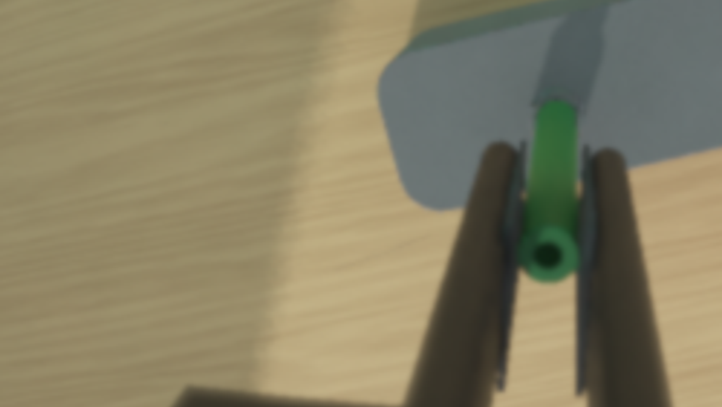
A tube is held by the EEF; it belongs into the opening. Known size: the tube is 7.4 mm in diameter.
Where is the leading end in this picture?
[556, 119]
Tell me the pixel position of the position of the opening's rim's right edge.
[578, 121]
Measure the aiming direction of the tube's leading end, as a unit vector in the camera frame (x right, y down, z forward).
[-0.04, -0.22, 0.97]
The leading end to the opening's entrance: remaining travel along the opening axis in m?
Can't tell exactly from nearly end-on: about 0.0000 to 0.0040 m. A side view would help.
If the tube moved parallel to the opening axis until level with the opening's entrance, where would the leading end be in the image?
[556, 119]
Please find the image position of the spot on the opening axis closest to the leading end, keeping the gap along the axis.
[556, 121]
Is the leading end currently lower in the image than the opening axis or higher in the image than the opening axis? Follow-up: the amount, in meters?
Higher, 0.0003 m
